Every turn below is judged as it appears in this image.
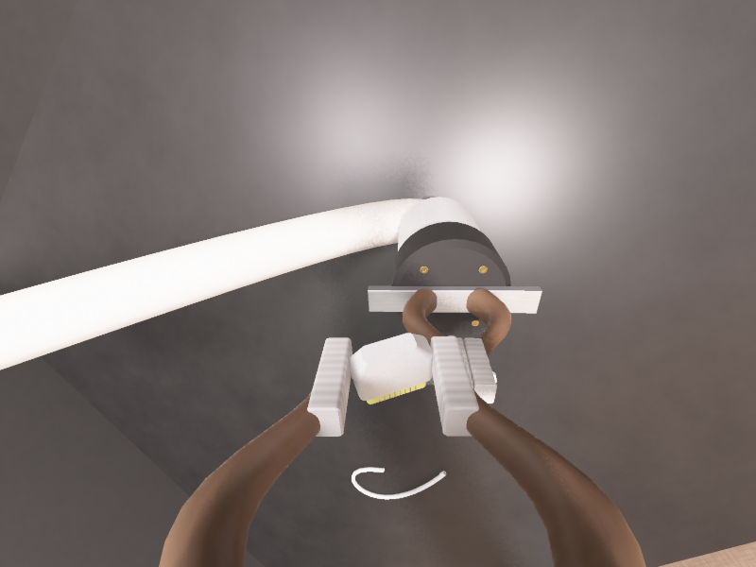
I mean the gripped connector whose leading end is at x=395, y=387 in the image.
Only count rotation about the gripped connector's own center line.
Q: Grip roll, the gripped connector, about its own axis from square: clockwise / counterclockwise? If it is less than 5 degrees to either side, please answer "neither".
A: Counterclockwise
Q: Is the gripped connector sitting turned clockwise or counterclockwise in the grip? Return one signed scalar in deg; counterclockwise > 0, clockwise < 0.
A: 16
